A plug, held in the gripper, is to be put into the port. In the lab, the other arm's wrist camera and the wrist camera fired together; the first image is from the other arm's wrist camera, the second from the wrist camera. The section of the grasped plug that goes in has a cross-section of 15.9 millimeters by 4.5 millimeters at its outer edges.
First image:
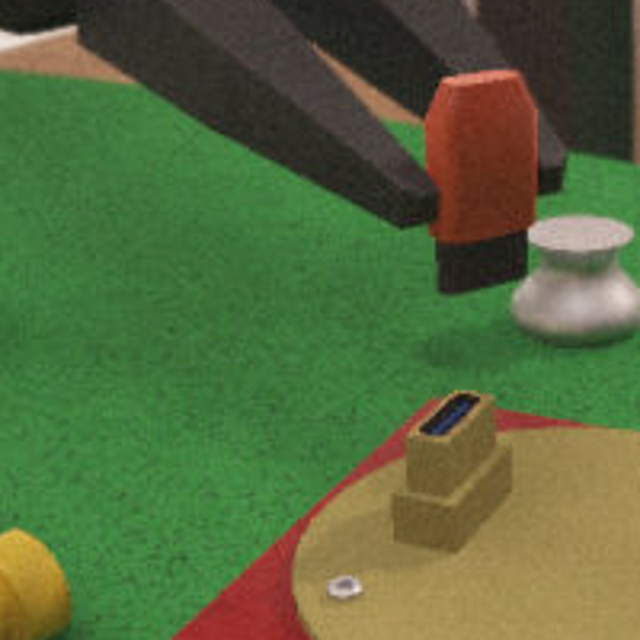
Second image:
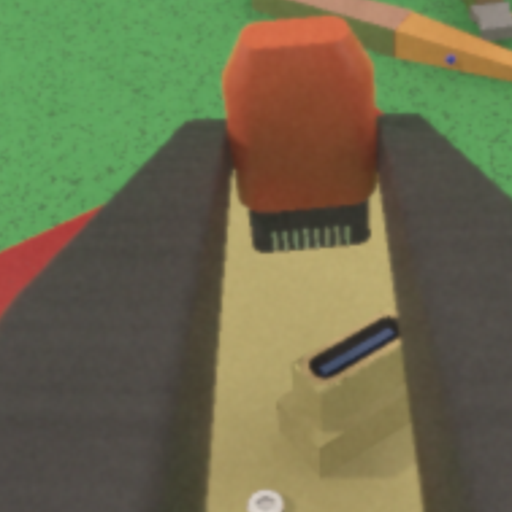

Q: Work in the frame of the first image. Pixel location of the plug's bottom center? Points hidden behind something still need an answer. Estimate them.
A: (482, 283)
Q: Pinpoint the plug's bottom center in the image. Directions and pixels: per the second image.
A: (311, 238)
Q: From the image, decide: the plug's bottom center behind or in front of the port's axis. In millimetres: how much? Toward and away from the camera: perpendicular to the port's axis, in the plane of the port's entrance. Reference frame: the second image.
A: Behind, 1.6 mm
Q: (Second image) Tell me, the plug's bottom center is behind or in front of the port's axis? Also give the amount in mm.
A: Behind, 1.6 mm
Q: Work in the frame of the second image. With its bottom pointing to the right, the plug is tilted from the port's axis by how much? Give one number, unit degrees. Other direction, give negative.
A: +1.3
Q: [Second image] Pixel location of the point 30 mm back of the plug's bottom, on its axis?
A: (296, 55)
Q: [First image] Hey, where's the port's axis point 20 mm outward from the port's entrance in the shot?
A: (444, 299)
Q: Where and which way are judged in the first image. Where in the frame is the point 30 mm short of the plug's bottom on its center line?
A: (481, 99)
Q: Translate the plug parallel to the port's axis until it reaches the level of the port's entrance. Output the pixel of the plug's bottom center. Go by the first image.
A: (487, 408)
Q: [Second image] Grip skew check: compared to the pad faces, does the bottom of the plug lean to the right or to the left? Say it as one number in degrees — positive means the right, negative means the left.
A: +2.4
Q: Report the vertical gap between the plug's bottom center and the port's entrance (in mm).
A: 21.9 mm
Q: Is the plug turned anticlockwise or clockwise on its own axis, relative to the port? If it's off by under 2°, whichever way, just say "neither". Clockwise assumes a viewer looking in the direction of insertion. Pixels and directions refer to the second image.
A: Clockwise
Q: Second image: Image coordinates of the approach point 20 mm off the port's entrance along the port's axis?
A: (356, 255)
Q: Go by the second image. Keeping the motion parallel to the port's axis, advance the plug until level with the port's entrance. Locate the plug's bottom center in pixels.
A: (316, 340)
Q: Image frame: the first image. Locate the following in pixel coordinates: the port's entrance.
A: (450, 414)
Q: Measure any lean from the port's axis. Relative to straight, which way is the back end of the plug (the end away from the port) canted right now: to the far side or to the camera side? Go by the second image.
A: Far side
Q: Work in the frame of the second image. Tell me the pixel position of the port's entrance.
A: (357, 347)
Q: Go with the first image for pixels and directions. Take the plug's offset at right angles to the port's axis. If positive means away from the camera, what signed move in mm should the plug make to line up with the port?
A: -1.6 mm
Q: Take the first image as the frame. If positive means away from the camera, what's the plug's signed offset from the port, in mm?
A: +1.6 mm
